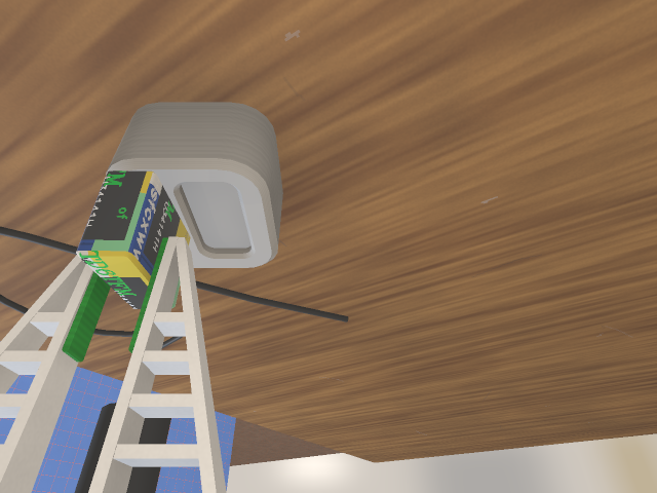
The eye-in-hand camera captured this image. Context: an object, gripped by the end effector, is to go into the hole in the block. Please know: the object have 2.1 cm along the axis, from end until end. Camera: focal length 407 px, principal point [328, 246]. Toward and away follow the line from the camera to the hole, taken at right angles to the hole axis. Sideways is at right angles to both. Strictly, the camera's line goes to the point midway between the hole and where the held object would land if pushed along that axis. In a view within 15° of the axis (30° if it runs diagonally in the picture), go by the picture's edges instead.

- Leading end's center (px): [154, 206]
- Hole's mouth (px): [217, 224]
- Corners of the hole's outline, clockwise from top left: [174, 185], [234, 185], [252, 256], [204, 256]
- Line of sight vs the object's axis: 57 deg
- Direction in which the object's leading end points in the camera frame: [0.01, -0.85, 0.52]
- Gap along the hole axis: 0.86 cm
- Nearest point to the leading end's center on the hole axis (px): [212, 248]
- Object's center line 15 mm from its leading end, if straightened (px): [136, 257]
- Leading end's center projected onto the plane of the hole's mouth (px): [162, 181]
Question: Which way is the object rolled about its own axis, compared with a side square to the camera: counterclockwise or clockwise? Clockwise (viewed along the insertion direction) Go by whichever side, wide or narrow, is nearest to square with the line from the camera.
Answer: Counterclockwise
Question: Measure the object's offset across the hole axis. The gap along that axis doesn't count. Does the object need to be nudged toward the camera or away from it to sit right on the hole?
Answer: Away from it
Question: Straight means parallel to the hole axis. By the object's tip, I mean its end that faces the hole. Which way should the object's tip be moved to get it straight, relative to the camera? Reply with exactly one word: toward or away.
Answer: away
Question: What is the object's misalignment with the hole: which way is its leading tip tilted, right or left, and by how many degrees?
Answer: Left, 2 degrees
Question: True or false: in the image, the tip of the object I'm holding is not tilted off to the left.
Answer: False
